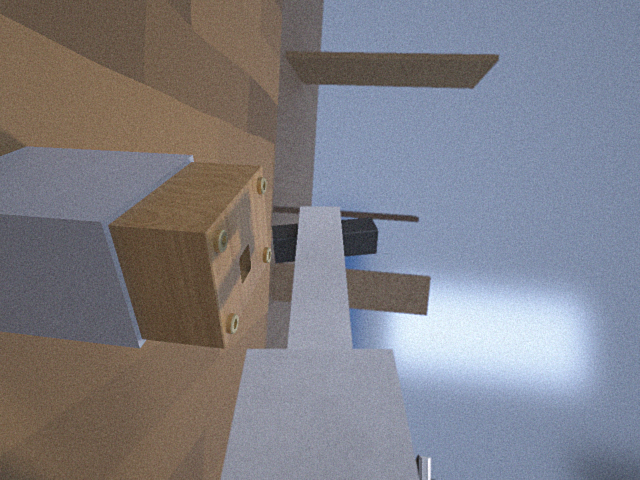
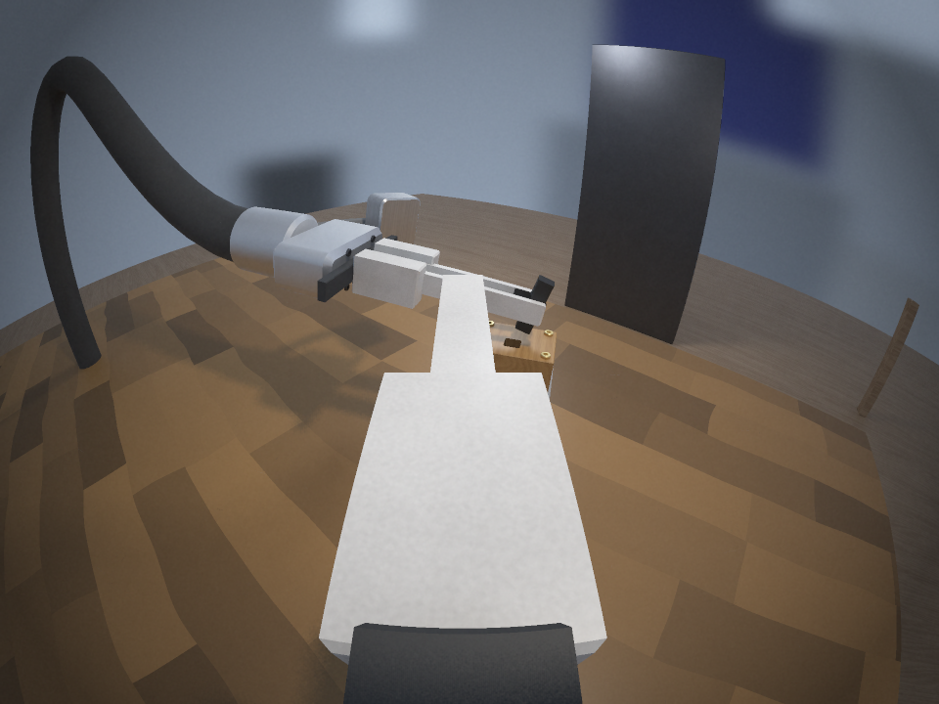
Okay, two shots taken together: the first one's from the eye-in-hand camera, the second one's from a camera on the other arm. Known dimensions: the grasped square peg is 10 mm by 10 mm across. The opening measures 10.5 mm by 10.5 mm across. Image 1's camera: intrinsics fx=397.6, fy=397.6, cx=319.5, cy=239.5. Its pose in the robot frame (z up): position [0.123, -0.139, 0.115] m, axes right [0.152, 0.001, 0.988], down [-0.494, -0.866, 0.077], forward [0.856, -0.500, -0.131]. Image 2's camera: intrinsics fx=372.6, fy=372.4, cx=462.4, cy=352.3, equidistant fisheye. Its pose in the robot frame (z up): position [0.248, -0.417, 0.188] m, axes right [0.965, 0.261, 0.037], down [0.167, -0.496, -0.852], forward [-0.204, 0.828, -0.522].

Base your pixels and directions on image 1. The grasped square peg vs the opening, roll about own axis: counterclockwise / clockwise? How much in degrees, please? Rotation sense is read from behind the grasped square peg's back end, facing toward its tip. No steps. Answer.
2.0 deg counterclockwise

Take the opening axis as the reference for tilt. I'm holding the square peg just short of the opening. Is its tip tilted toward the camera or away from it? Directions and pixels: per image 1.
Toward the camera.

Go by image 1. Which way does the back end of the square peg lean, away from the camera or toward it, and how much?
Away from the camera, 14.3 degrees.

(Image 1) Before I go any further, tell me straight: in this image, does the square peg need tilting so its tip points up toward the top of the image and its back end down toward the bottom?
Yes

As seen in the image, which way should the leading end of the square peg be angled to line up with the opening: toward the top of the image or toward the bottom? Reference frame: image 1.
top

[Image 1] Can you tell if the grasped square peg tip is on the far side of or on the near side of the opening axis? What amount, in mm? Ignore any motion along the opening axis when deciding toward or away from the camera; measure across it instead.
1 mm to the far side

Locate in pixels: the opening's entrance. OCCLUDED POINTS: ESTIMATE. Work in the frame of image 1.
(245, 263)

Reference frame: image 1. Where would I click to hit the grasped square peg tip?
(273, 244)

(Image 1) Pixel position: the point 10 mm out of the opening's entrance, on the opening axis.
(274, 266)

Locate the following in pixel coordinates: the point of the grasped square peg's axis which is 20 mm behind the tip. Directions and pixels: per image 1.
(331, 239)

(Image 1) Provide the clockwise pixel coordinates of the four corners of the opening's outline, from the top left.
(248, 242), (251, 268), (242, 285), (238, 259)

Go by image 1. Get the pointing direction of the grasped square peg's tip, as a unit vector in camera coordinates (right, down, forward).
[-0.99, 0.09, -0.13]

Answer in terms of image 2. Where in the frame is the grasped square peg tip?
(522, 328)

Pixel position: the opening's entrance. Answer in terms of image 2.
(512, 343)

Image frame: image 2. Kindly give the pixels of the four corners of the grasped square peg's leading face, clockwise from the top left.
(516, 321), (530, 327), (529, 335), (514, 328)

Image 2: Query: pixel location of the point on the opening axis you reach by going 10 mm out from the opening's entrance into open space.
(514, 329)

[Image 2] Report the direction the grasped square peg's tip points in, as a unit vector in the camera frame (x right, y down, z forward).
[-0.33, 0.77, 0.55]

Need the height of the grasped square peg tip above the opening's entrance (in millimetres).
9

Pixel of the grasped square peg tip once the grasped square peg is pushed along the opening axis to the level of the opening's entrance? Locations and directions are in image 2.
(521, 340)

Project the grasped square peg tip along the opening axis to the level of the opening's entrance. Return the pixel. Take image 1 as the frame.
(248, 242)

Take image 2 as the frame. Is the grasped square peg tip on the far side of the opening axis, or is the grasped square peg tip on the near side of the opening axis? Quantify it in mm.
5 mm to the far side
